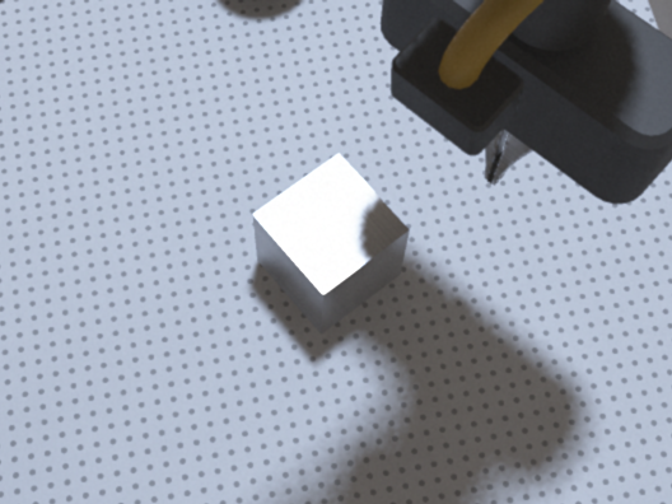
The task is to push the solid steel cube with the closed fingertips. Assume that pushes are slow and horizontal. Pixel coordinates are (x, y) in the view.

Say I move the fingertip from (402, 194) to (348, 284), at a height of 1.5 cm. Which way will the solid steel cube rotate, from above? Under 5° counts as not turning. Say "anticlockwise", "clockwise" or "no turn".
clockwise
